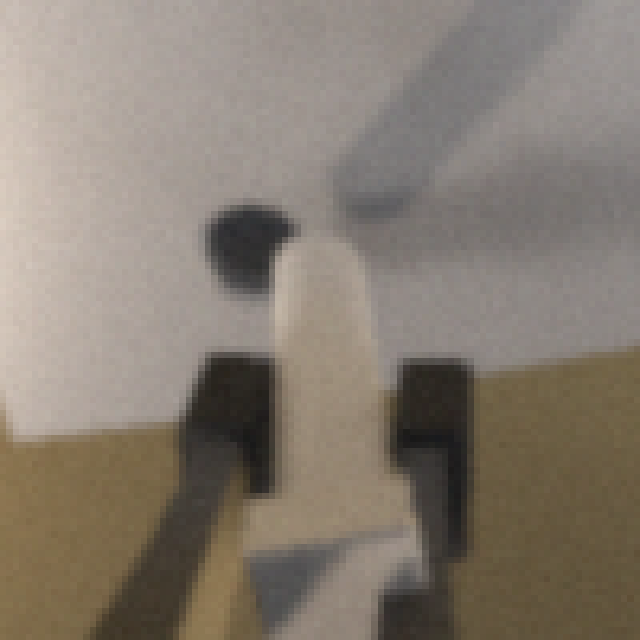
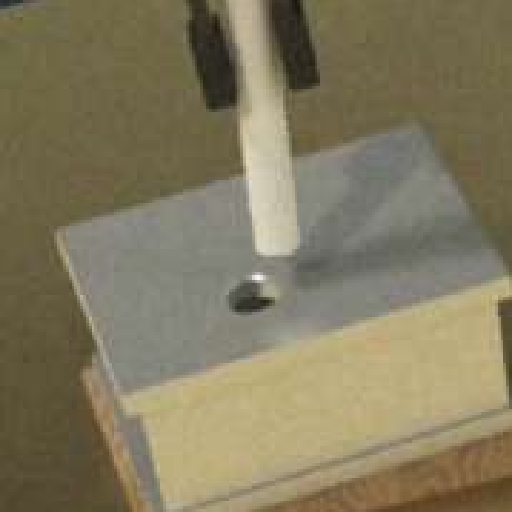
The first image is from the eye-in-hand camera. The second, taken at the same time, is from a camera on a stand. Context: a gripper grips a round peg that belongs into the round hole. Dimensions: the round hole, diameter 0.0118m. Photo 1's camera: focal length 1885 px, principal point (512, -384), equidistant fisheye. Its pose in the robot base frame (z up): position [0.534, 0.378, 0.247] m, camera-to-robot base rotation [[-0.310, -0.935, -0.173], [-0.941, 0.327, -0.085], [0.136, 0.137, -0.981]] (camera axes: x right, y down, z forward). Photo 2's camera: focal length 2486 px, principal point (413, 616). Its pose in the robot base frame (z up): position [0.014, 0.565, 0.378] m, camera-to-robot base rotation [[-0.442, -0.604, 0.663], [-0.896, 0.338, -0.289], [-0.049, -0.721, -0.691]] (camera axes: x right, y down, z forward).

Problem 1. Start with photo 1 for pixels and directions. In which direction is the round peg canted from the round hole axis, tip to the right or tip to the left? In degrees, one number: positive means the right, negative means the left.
-2

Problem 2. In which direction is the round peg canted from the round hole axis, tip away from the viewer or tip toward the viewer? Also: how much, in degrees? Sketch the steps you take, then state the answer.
If it were straight, the round peg would be seen about 29° from end-on
It's seen about 18° from end-on
Its tail end leans 29 - 18 = 11° toward the viewer, so its tip points away from the viewer
Final answer: away, 11°

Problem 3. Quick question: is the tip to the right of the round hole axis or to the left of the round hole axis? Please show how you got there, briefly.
Tip at (317, 270), round hole at (254, 253)
Gap along the axis ≈ 8.6 mm
Pushed straight in, it lands at (320, 235)
Its miss has a component of 64.0 px to the right
Scale that way ≈ 8.71 px/mm
Offset = 64.0 / 8.71 = 7.3 mm
Final answer: right

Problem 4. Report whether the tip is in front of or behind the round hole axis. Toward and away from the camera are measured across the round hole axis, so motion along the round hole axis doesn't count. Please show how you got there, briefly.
Photo 1: tip at (317, 270), round hole at (254, 253)
Photo 2: tip at (278, 249), round hole at (251, 293)
Let g be the gap along the axis, d the offset away from photo 1's camera, and s the offset to the right in photo 1
s ≈ 7.4 mm
In photo 1 it looks 0.8 mm out along the axis: 0.48 g + 0.88 d - 0.03 s = 0.8
In photo 2 it looks 8.2 mm out along the axis: 0.8 g - 0.59 d - 0.1 s = 8.2
Solving: g = 8.6 mm, d = -3.5 mm
Final answer: in front
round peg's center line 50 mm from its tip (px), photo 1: (331, 449)
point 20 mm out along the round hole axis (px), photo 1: (241, 340)
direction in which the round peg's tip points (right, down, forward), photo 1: [-0.12, 0.03, 0.99]
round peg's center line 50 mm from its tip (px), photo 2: (251, 33)
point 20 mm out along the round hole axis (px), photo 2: (235, 220)
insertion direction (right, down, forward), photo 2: [0.12, 0.70, 0.70]
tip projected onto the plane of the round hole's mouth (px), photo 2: (284, 280)
